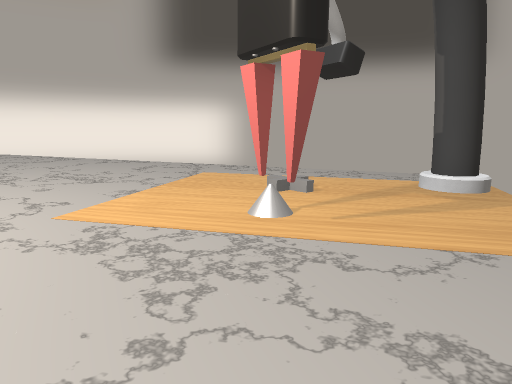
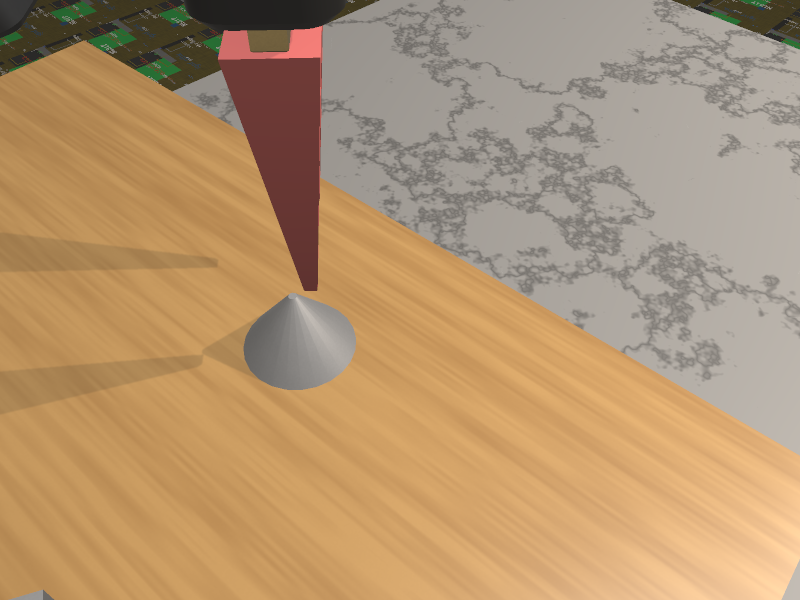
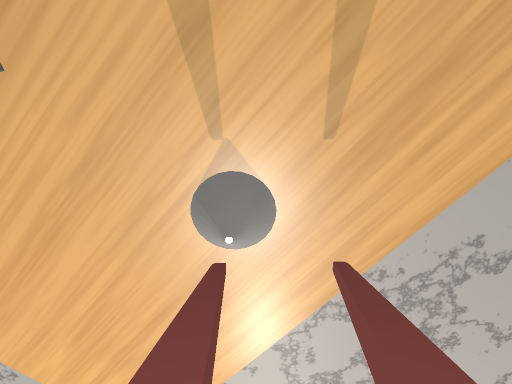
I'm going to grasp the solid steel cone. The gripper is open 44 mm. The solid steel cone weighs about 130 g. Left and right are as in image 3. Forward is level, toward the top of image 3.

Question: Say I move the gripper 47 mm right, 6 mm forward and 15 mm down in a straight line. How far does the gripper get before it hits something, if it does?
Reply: All the way
